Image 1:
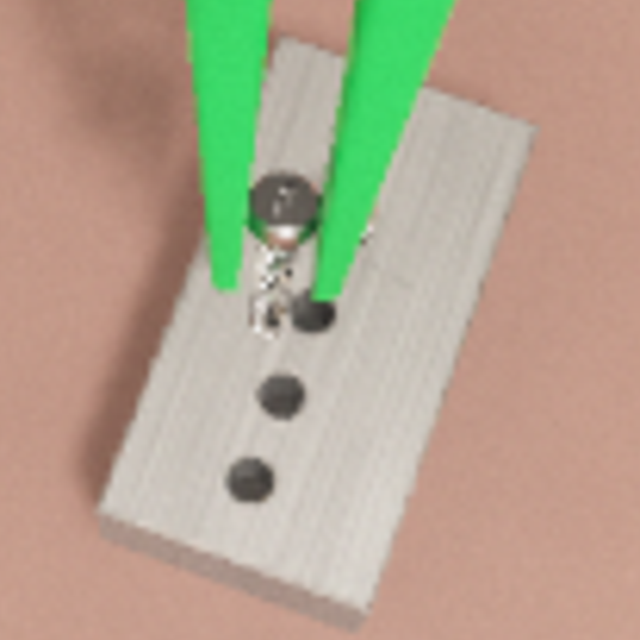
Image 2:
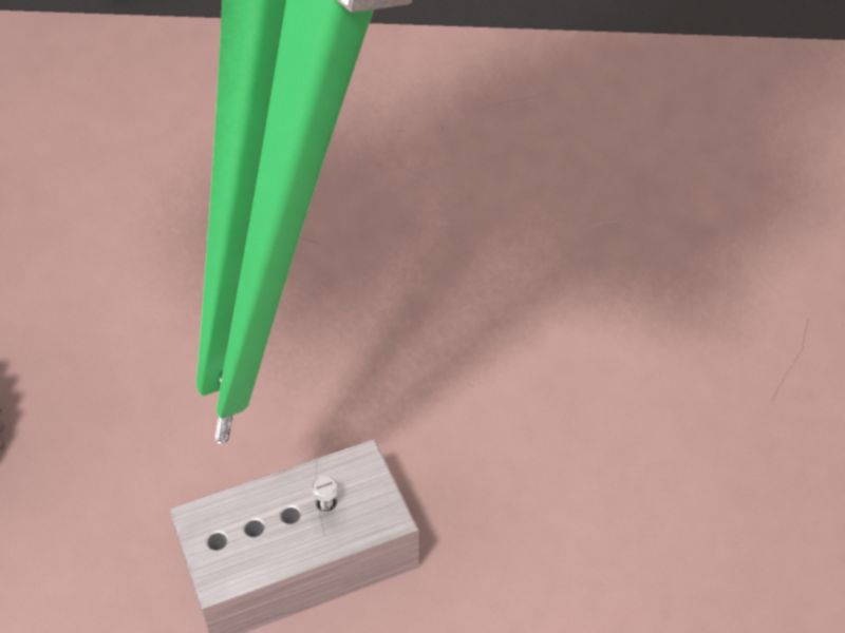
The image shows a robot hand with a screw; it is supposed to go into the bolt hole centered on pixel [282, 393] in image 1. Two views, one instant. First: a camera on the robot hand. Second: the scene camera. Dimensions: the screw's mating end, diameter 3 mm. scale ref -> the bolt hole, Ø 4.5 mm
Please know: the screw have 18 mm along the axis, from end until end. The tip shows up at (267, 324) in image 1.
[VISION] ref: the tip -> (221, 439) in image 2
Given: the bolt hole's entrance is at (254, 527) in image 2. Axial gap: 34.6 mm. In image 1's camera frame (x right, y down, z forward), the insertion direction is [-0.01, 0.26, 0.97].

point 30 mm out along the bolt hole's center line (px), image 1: (297, 315)
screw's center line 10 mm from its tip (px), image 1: (276, 259)
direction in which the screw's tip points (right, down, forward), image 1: [-0.05, 0.51, 0.86]
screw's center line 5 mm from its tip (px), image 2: (224, 422)
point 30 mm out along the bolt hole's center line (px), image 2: (239, 454)
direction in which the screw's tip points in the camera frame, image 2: [-0.23, 0.75, 0.62]
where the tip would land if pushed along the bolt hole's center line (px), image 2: (240, 525)
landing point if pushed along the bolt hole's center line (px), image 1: (253, 413)
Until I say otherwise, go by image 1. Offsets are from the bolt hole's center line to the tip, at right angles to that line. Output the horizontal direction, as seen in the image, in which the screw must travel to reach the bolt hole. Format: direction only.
right
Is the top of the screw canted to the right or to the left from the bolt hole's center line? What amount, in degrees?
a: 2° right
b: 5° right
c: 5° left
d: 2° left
a
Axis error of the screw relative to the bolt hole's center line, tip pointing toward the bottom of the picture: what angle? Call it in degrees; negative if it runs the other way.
+16
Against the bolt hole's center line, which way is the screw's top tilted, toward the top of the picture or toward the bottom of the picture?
up
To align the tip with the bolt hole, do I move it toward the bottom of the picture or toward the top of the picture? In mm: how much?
2.0 mm up
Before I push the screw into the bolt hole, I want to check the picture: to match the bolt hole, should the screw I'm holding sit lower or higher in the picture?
higher
